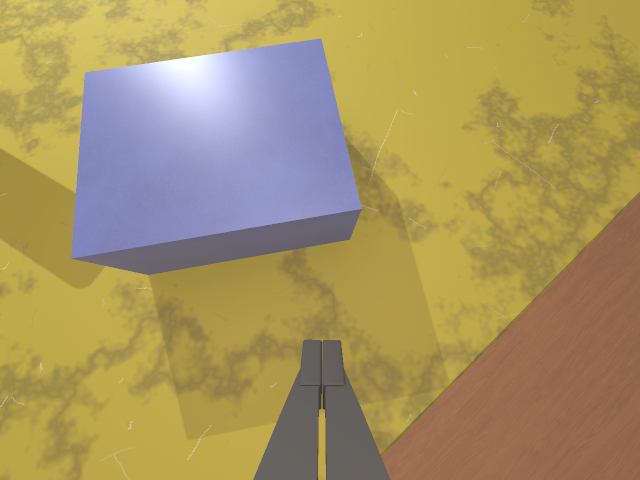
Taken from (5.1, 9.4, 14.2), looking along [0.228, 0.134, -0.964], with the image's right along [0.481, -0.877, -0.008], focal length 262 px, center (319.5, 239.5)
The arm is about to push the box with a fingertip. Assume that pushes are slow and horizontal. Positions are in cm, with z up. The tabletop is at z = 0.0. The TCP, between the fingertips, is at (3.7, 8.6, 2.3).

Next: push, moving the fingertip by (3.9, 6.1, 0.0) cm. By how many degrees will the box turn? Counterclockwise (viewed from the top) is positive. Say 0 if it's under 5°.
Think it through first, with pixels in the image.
The push goes from (322, 351) to (251, 211).
In the image, it goes mostly up.
The center of mass is at (229, 163).
The push's line passes through the center of mass.
Pushing up, through the center of mass, slides it with almost no turn.
Answer: 0
